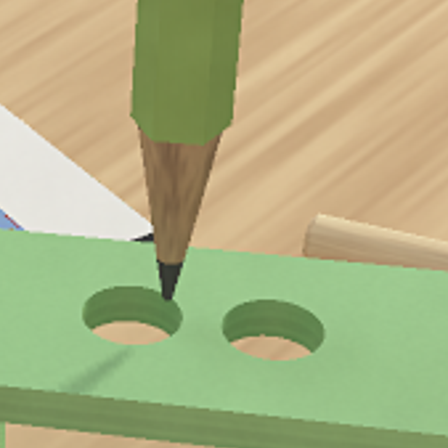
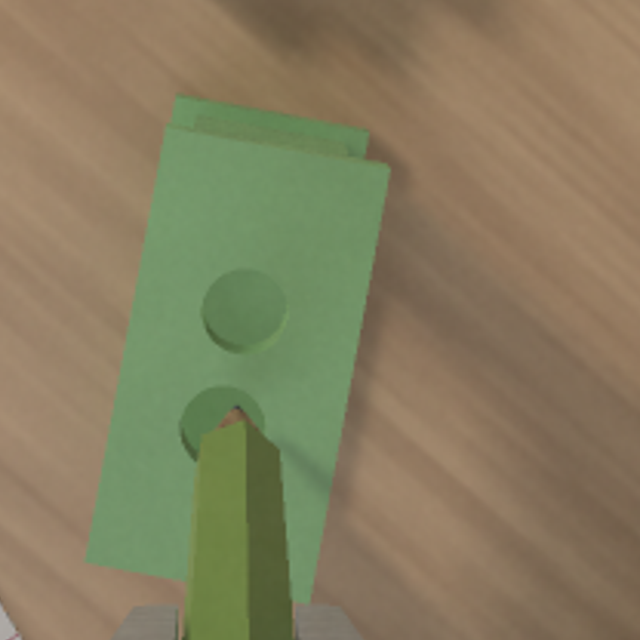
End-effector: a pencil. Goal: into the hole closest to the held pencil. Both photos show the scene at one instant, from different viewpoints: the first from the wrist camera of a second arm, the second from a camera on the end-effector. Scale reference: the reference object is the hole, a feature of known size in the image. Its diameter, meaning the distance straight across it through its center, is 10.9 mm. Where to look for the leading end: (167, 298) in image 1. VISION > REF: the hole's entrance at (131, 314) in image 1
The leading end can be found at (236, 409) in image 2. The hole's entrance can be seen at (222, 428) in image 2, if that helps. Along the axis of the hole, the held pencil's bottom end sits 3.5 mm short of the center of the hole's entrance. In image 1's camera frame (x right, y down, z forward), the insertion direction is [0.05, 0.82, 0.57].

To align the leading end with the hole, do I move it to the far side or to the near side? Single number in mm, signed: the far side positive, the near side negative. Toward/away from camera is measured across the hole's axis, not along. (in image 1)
1.3
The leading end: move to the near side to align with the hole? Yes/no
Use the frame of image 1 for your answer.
No
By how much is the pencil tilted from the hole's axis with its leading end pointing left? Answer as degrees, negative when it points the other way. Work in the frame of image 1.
0.0
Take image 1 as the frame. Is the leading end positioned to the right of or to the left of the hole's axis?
Right
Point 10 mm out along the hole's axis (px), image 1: (136, 239)
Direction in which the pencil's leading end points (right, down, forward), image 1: [0.05, 0.82, 0.57]
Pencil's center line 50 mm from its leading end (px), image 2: (236, 550)
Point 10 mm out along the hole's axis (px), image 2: (222, 452)
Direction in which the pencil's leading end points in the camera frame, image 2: [0.00, 0.00, 1.00]
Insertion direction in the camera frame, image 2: [0.00, 0.00, 1.00]
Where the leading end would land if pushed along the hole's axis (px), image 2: (236, 401)
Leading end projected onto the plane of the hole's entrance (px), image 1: (165, 324)
